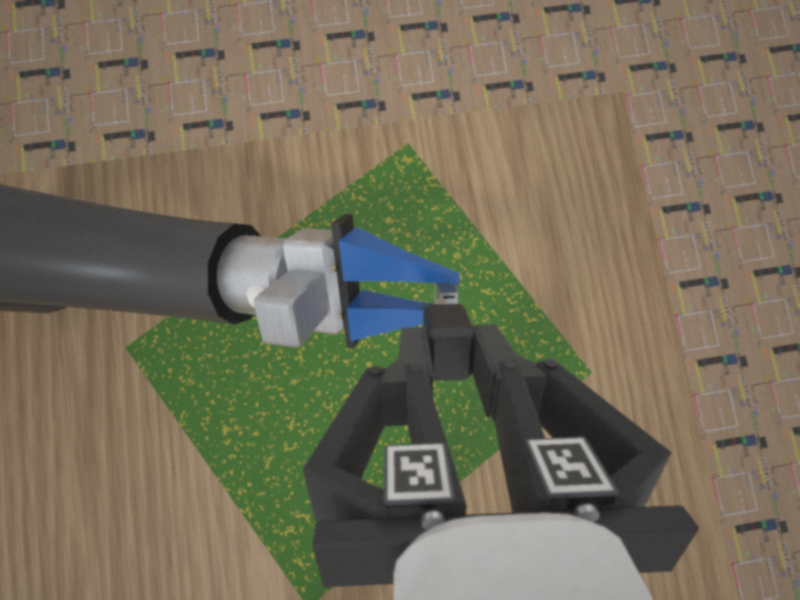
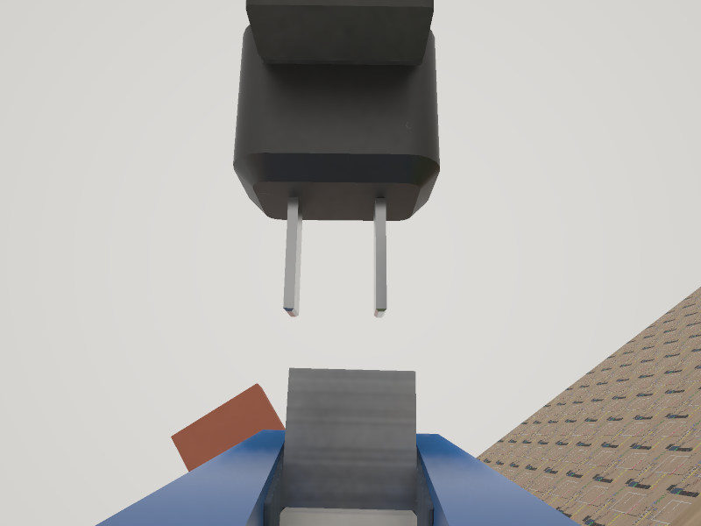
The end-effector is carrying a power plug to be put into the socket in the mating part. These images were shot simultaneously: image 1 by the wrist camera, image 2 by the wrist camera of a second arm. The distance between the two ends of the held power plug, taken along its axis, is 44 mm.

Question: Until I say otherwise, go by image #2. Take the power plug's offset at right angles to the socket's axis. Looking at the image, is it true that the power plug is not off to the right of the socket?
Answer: Yes
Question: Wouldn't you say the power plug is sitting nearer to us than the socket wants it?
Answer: Yes
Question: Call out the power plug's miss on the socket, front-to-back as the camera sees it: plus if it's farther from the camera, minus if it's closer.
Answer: -6 mm
